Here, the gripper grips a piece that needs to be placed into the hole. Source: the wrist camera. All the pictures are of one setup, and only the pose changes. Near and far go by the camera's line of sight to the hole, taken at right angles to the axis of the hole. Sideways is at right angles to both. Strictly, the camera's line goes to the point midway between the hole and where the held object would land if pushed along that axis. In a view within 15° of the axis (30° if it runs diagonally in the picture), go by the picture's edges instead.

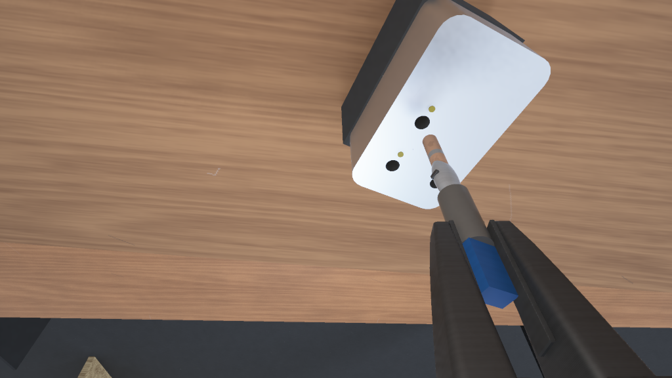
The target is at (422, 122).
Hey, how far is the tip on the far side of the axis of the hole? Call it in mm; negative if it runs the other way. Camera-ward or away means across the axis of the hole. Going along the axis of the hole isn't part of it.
0

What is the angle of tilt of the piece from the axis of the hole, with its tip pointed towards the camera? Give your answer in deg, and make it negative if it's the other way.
-0.1
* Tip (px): (429, 140)
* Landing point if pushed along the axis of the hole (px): (422, 122)
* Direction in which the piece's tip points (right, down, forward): [-0.01, -0.62, 0.78]

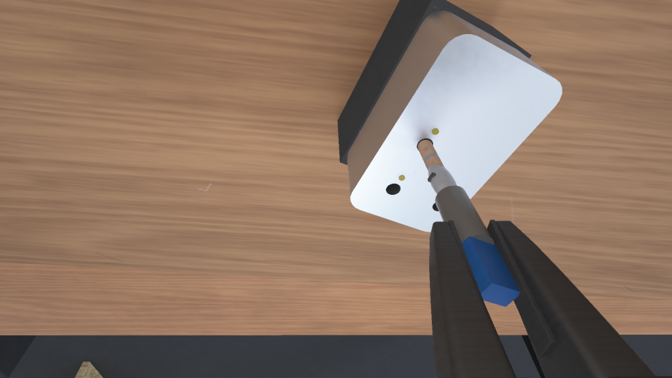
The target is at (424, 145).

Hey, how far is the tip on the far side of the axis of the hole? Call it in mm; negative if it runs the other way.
0

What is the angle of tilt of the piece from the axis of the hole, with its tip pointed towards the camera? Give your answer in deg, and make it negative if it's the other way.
-2.5
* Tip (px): (424, 145)
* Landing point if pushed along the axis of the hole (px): (424, 145)
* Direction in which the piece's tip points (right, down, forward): [-0.04, -0.59, 0.81]

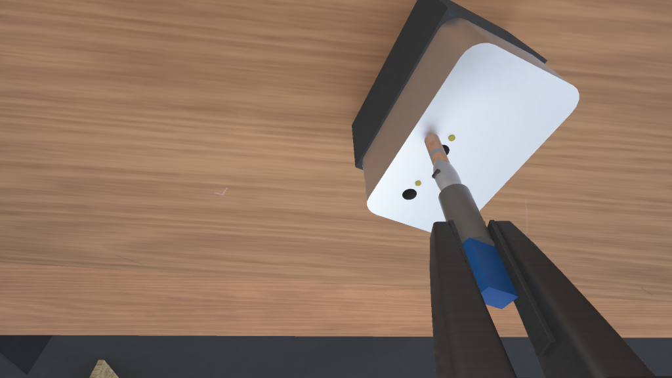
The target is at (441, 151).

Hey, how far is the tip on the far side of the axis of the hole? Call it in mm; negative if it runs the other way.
-5
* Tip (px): (431, 139)
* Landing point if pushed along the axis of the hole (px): (431, 139)
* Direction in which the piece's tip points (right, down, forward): [0.00, -0.63, 0.78]

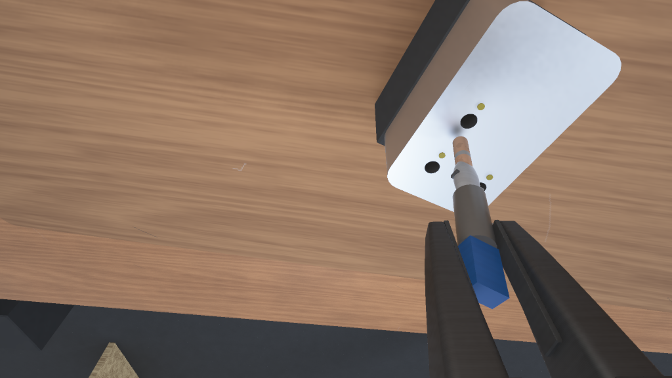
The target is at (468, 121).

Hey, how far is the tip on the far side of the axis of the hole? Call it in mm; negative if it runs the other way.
3

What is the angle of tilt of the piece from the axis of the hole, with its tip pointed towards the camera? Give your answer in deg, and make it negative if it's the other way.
-4.2
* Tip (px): (460, 142)
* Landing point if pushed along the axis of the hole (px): (457, 136)
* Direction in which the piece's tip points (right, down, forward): [0.19, -0.61, 0.77]

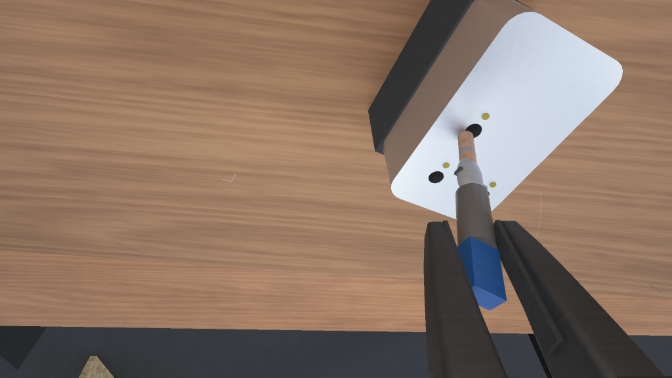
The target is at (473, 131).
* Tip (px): (465, 136)
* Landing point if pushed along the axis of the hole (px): (464, 135)
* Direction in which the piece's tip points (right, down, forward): [0.21, -0.64, 0.73]

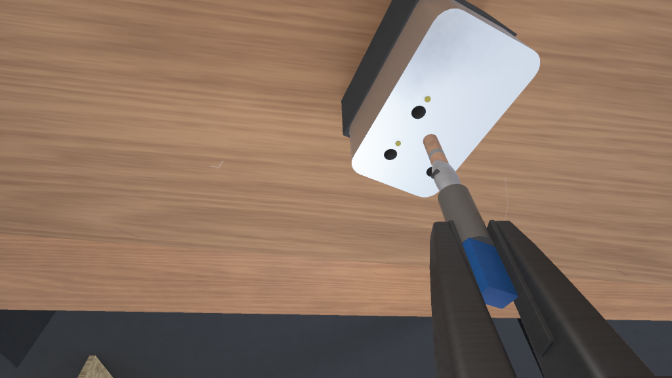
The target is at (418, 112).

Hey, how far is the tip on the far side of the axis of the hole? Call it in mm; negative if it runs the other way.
0

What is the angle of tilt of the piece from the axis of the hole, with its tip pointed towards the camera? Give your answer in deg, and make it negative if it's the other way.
0.0
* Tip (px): (430, 139)
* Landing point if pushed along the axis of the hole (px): (418, 112)
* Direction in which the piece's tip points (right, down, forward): [-0.01, -0.63, 0.78]

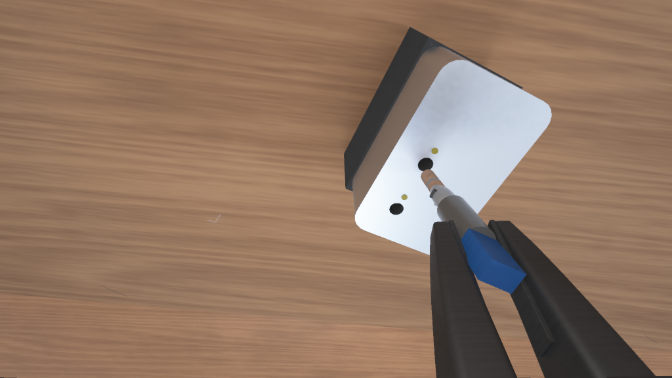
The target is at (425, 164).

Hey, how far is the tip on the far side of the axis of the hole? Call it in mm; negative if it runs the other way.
2

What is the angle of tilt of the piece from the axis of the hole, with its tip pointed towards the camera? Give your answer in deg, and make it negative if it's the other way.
-8.4
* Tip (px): (427, 175)
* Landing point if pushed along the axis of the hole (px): (425, 170)
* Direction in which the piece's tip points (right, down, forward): [0.01, -0.35, 0.94]

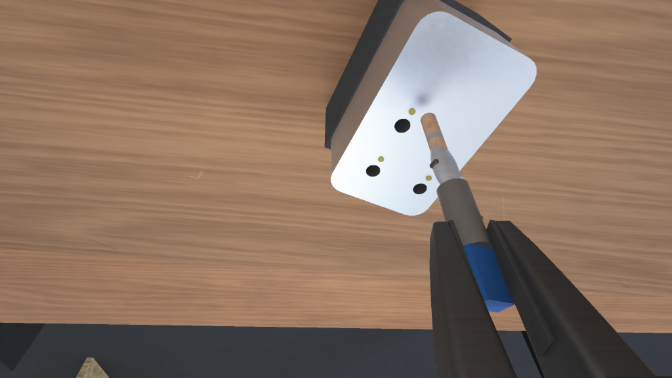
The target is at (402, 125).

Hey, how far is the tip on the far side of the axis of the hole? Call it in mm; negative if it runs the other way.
-2

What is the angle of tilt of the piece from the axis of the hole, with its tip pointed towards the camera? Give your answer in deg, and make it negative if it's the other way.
11.6
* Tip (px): (427, 118)
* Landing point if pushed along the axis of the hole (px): (423, 109)
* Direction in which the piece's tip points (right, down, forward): [-0.06, -0.77, 0.64]
